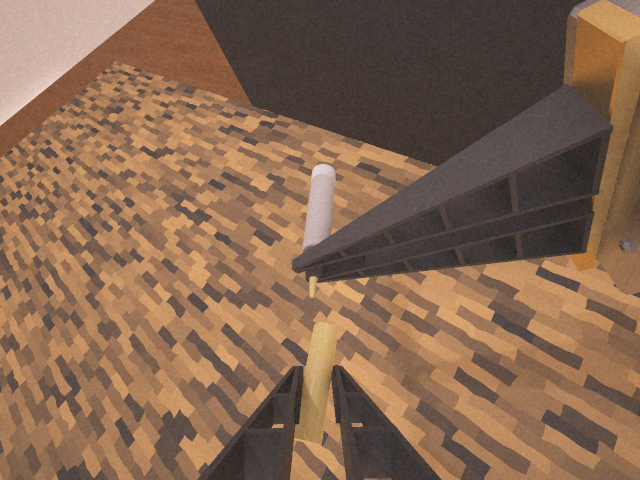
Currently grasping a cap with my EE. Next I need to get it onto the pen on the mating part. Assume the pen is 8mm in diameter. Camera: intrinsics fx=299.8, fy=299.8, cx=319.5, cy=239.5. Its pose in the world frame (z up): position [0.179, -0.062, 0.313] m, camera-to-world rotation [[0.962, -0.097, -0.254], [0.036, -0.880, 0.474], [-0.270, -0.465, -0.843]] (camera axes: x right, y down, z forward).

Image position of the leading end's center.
(326, 327)
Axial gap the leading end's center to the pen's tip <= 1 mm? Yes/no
no
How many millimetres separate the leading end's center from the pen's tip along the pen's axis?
11.8 mm
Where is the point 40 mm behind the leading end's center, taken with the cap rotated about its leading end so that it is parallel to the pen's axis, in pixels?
(320, 426)
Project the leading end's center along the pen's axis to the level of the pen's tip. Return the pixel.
(327, 304)
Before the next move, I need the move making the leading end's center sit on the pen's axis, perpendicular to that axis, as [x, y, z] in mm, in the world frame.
[-5.8, 1.2, 8.4]
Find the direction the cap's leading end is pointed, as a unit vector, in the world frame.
[0.09, 0.98, -0.20]
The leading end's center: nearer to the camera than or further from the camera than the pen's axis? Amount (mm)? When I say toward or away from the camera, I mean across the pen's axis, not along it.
further, 6.4 mm
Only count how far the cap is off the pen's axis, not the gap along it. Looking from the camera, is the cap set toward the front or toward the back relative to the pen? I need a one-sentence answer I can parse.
It is set toward the back.
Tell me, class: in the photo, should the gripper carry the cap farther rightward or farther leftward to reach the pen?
It should carry it farther leftward.
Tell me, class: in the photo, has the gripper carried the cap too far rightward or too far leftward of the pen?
It has carried it too far rightward.
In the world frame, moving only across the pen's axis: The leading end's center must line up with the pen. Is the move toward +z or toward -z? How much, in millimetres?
+z, 8.4 mm
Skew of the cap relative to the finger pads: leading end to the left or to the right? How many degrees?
right, 11.1 degrees
